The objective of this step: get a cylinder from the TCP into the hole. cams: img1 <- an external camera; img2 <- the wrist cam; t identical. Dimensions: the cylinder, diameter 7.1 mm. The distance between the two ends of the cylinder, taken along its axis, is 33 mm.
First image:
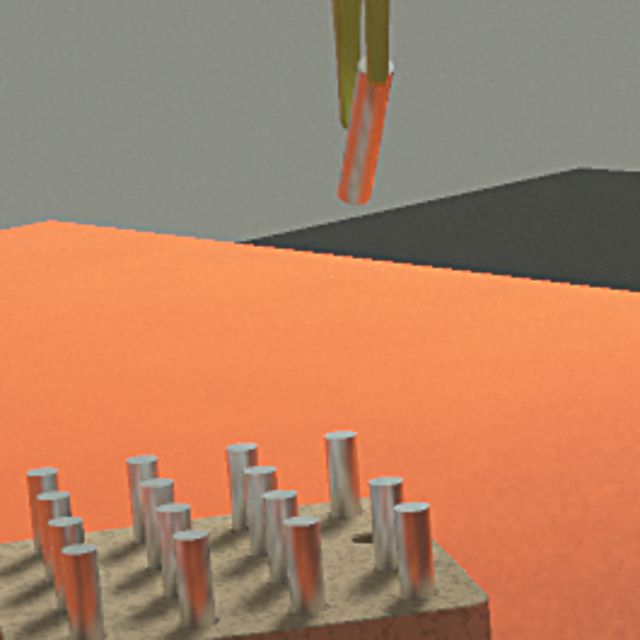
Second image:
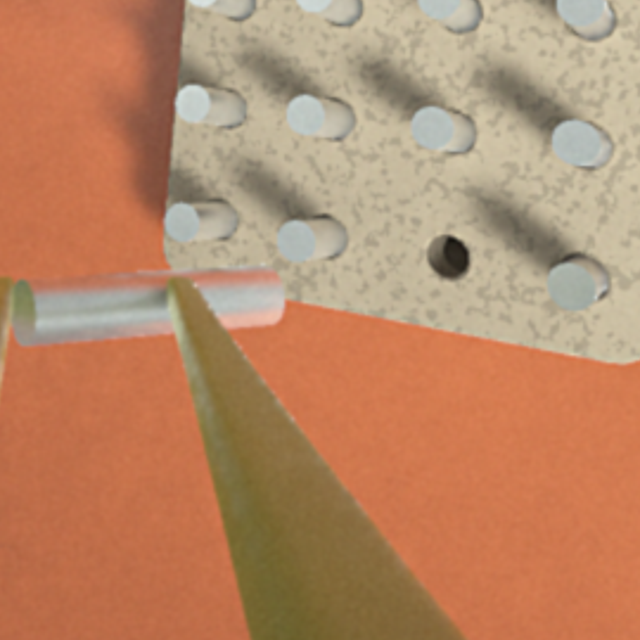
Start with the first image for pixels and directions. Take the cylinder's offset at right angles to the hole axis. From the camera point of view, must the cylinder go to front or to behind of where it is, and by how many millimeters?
To behind, 6.1 mm

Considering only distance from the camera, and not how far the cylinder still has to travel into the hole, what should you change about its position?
Move it farther from the camera

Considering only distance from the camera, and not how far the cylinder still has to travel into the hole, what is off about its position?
It is too close to the camera

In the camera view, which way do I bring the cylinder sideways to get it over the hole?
To the left

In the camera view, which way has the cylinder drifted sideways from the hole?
To the right

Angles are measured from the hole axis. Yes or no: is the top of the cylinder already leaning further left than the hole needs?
no

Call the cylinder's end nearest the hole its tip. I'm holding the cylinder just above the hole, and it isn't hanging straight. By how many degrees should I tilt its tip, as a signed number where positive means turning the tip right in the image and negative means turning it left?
11°

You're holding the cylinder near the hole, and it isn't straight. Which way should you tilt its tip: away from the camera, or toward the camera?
toward
